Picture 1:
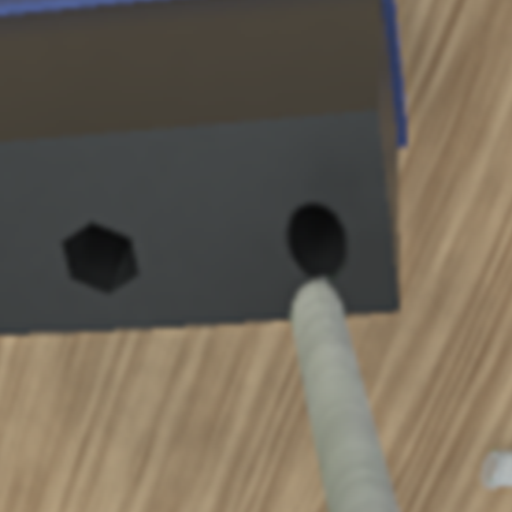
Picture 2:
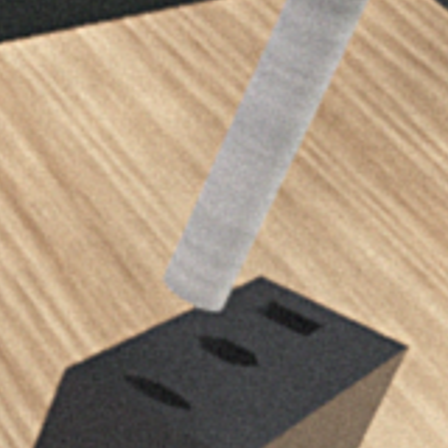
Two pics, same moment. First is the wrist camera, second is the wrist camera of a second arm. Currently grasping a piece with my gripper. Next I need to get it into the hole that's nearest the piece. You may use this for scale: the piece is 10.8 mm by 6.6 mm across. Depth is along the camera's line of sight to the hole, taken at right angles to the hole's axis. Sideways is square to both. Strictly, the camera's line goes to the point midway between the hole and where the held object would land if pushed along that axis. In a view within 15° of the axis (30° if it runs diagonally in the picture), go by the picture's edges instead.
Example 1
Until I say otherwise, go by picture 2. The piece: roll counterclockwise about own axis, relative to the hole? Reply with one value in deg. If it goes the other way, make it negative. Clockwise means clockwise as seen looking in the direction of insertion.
-5
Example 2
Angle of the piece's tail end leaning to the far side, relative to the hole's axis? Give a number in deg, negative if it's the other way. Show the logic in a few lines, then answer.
If it were straight, the piece would be seen about 71° from end-on
It's seen about 61° from end-on
Its tail end leans 71 - 61 = 10° to the near side, so its tip points to the far side
Final answer: -10
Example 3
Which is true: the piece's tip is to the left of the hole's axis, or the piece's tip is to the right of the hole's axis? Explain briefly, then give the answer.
Tip at (191,293), hole at (157,389)
Gap along the axis ≈ 18.0 mm
Pushed straight in, it lands at (151,388)
Its miss has a component of 6.7 px left
Scale that way ≈ 6.24 px/mm
Offset = 6.7 / 6.24 = 1.1 mm
Final answer: left
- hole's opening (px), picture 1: (316,243)
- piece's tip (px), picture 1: (317,319)
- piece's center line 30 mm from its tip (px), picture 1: (348,451)
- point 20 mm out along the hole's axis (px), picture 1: (308,322)
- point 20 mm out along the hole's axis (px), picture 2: (203,284)
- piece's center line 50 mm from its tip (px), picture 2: (318,18)
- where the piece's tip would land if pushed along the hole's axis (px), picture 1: (323,248)
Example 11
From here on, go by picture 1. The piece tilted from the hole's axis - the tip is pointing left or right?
left
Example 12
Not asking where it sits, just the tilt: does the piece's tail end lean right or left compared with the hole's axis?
right
